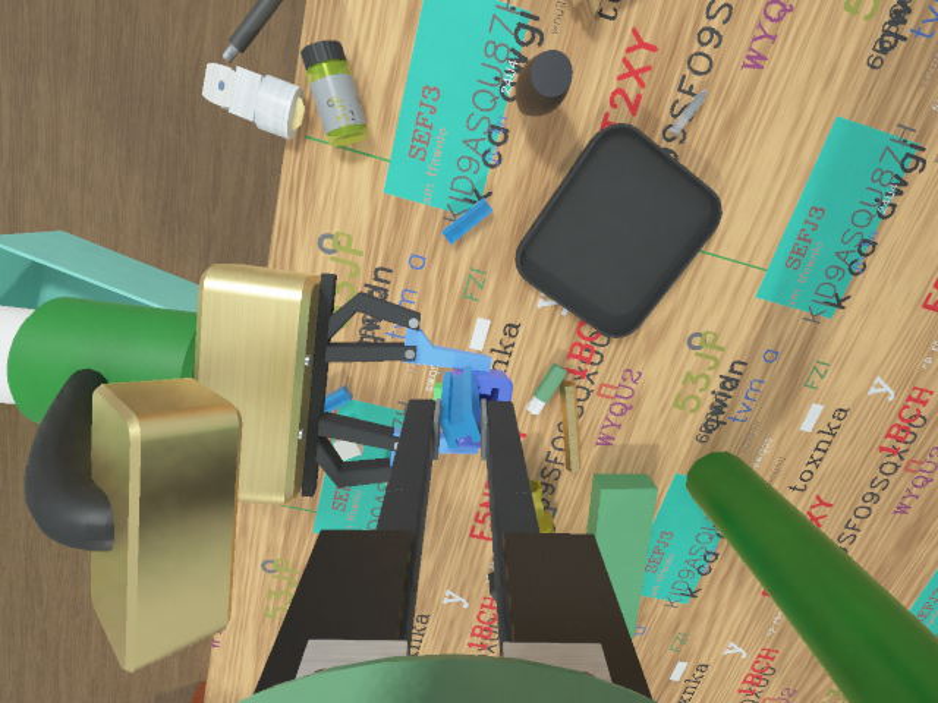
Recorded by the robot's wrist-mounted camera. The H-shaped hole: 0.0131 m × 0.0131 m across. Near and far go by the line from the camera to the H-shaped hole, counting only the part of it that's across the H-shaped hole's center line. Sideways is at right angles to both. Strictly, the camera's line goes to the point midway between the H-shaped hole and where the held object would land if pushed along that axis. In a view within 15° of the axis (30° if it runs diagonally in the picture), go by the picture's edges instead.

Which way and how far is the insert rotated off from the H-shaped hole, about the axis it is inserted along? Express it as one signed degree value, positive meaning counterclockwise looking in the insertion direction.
+26°
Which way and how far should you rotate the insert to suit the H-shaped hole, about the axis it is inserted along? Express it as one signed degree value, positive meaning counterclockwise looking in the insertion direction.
-26°
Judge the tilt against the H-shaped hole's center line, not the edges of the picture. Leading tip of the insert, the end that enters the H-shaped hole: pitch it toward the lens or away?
Away
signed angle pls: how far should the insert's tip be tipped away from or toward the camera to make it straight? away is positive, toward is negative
+9°
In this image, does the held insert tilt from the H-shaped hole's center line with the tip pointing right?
yes
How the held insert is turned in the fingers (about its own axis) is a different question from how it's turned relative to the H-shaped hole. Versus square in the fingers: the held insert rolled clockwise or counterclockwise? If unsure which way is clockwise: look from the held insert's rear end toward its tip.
counterclockwise
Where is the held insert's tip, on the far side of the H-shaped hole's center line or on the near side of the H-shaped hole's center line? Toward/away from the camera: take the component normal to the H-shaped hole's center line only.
near side
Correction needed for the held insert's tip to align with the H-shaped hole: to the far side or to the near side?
far side
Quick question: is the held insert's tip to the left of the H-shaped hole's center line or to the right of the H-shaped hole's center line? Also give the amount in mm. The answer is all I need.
left, 6.5 mm
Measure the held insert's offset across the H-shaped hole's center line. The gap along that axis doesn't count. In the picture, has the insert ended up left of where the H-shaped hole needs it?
Yes
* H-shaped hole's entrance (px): (483, 400)
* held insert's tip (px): (461, 381)
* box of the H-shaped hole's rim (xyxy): [468, 385, 499, 414]
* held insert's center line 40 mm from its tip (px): (460, 424)
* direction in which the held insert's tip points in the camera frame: [-0.01, -0.35, 0.94]
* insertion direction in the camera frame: [-0.09, -0.17, 0.98]
